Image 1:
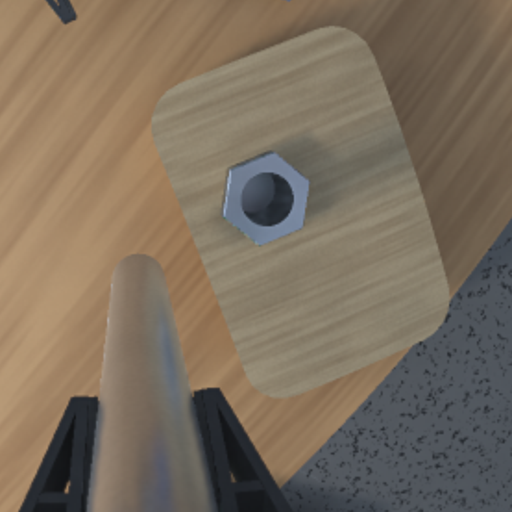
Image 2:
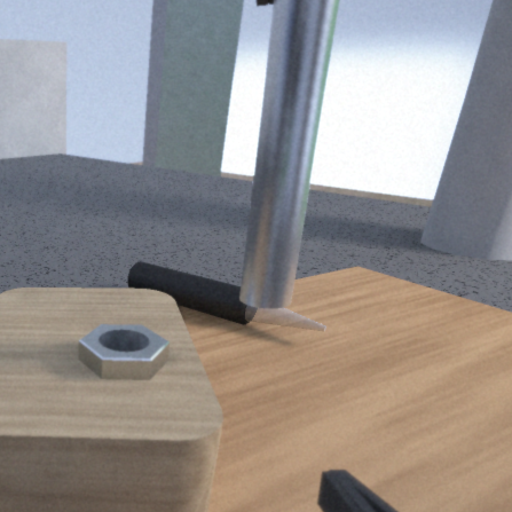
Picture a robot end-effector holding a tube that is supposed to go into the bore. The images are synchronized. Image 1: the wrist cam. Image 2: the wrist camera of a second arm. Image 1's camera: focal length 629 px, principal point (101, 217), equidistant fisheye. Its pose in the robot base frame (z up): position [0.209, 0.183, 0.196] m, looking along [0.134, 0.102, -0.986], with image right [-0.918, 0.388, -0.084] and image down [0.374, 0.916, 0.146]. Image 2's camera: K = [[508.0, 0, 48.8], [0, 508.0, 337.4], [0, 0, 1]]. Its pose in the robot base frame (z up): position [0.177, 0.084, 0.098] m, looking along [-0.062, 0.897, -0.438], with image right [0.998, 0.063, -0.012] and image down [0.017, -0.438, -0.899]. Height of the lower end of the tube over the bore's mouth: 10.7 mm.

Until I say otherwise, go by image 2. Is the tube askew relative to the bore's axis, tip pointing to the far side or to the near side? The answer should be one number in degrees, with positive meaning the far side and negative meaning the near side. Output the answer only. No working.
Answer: -1
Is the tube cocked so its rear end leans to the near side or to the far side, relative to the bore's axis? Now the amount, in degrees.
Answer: far side, 1 deg
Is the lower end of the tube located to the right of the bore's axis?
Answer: yes
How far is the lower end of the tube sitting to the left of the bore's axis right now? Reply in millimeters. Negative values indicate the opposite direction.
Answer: -36
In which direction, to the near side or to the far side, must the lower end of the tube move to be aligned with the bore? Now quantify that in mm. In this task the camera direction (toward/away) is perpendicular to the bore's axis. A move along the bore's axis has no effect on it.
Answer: near side, 13 mm
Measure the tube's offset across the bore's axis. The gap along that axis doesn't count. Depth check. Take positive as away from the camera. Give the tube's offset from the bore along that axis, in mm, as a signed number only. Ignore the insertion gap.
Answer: +13
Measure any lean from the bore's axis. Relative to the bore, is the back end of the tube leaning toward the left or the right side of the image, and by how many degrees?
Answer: Toward the left side, 2 degrees
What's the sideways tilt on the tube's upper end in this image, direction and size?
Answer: Left, 2°
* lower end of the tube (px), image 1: (138, 279)
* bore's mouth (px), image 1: (267, 199)
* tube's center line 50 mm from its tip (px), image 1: (142, 352)
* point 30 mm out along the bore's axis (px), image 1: (292, 216)
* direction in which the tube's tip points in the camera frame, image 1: [0.04, -0.15, 0.99]
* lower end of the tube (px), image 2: (264, 299)
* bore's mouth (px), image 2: (124, 340)
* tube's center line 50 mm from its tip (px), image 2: (292, 96)
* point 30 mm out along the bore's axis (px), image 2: (130, 233)
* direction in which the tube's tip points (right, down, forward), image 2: [0.05, 0.91, 0.42]
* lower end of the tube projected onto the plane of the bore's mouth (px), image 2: (258, 335)
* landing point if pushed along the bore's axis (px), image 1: (139, 269)
